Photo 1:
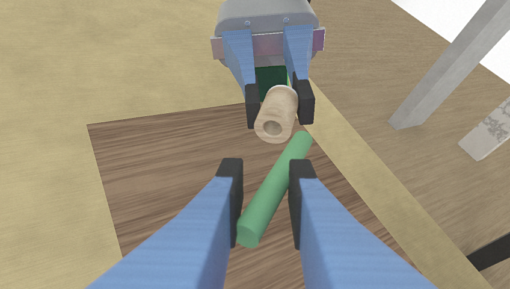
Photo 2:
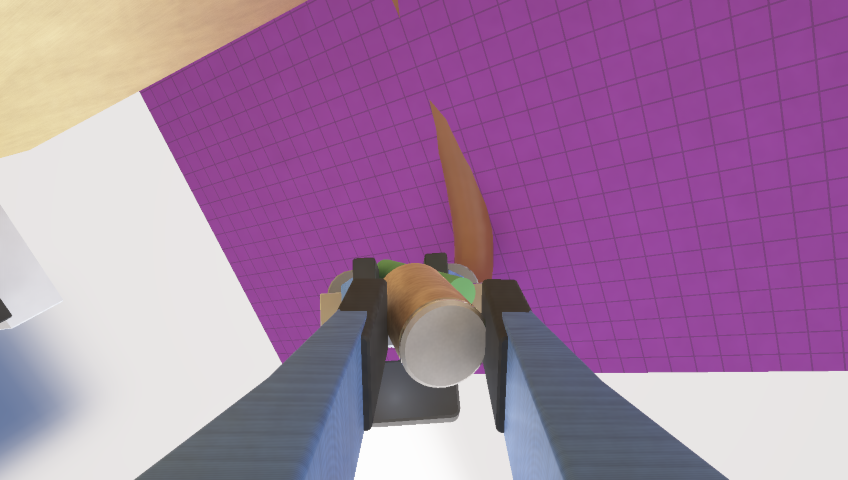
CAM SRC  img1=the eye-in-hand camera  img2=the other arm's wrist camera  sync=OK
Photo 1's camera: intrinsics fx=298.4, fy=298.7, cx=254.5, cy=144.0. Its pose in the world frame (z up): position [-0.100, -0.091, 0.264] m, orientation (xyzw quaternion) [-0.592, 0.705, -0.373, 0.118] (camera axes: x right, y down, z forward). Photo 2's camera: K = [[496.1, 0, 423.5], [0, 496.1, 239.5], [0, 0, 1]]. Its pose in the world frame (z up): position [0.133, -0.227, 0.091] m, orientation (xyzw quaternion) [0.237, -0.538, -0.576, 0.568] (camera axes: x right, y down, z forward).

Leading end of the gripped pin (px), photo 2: (461, 293)
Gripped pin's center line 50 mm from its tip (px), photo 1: (268, 197)

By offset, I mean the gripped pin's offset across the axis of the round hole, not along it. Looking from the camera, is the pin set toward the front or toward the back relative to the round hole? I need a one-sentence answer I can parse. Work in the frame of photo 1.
It is set toward the front.

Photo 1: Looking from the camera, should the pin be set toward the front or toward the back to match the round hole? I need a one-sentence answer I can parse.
It should be set toward the back.
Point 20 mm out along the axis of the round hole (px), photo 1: (264, 152)
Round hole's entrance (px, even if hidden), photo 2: (412, 299)
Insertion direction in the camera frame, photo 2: [0.27, 0.23, -0.94]

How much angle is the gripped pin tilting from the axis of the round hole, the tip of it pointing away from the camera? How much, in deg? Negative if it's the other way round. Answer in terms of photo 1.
+7.7

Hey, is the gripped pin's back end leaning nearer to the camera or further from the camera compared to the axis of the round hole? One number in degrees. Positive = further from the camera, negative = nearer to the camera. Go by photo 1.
-7.7

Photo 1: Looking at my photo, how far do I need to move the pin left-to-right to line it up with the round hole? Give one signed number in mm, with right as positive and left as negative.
-18 mm
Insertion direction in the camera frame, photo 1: [0.25, -0.65, 0.72]
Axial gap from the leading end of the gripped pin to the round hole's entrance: 10 mm

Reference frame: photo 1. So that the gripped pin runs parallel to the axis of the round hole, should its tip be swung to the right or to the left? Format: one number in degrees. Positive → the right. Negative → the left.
-10.9

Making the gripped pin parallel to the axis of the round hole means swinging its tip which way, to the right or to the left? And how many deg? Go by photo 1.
Left, 10.9°
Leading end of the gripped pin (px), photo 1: (302, 139)
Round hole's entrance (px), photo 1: (272, 129)
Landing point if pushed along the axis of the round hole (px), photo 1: (305, 127)
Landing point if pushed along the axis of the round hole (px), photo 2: (472, 304)

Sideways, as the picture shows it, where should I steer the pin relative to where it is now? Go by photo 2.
Further left

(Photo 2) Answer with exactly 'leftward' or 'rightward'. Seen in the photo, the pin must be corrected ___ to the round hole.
leftward
